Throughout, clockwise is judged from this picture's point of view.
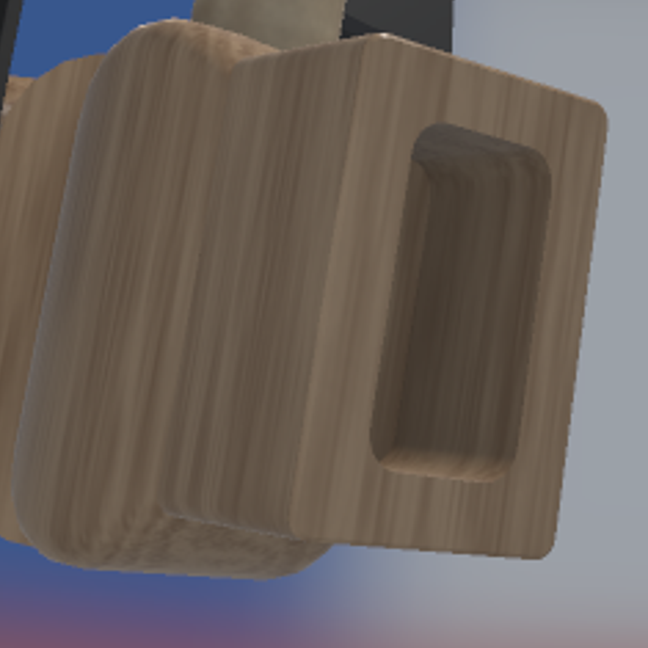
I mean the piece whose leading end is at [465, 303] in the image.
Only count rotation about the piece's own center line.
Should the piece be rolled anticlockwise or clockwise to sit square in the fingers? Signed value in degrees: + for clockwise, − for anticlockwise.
7
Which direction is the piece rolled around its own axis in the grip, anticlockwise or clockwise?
Anticlockwise
